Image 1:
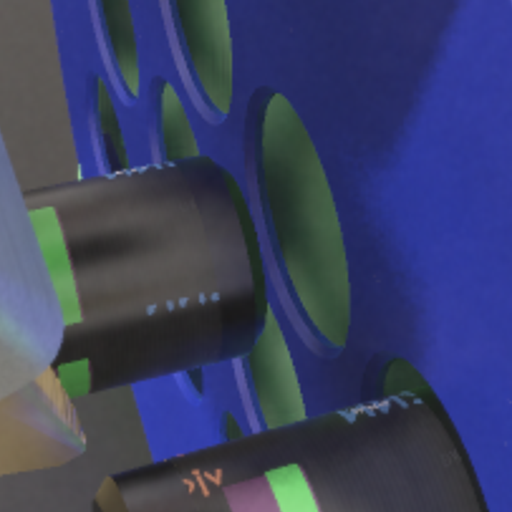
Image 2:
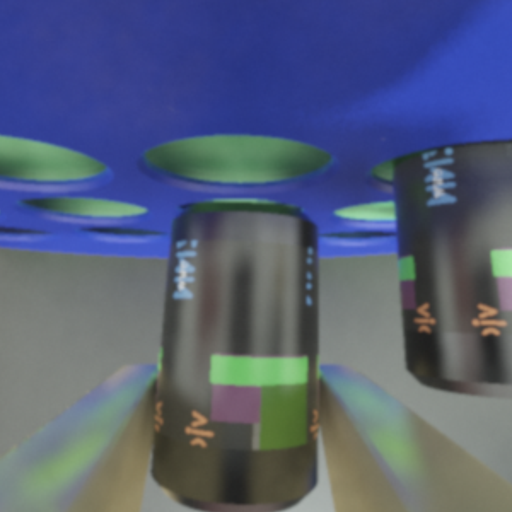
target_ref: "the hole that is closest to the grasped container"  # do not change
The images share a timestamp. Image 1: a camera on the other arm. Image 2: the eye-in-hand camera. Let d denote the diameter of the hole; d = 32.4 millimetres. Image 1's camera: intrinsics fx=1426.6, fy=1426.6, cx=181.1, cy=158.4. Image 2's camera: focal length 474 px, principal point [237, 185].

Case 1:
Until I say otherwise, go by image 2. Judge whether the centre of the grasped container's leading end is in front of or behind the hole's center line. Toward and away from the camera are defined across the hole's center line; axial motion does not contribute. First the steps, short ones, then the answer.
Image 2: leading end at [245, 214], hole at [238, 170]
Image 1: leading end at [238, 251], hole at [292, 223]
Let g be the gap along the axis, d the offset away from image 2's camera, and s the offset to the right in image 2
s ≈ 1.4 mm
In image 2 it looks 7.5 mm out along the axis: 0.96 g + 0.28 d = 7.5
In image 1 it looks 1.7 mm across the axis (down is positive): 0.55 d + 0.84 s = 1.7
Solving: g = 7.5 mm, d = 1.0 mm
So: behind

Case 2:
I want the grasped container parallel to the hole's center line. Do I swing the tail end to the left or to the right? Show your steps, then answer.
Leading end at [245, 214]
30 mm back along its center line: [237, 404]
If it were straight, that would be at [243, 404]
The difference has a component of 6.0 px to the left
At about 6.42 px/mm, that's 6.0 / 6.42 = 0.9 mm
Its tail end leans asin(0.9 / 30) = 2° that way, so its leading end points to the right
So: right
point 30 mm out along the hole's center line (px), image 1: [57, 282]
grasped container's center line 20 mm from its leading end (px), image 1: [79, 287]
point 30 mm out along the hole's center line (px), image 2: [235, 353]
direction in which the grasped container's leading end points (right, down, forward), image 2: [0.05, -0.97, 0.25]
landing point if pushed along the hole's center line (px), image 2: [246, 172]
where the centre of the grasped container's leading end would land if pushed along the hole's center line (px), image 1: [295, 236]

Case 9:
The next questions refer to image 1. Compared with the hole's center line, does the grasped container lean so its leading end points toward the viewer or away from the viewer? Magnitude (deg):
toward, 1 deg

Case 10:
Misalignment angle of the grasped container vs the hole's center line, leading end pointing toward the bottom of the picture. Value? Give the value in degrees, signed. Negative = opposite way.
2
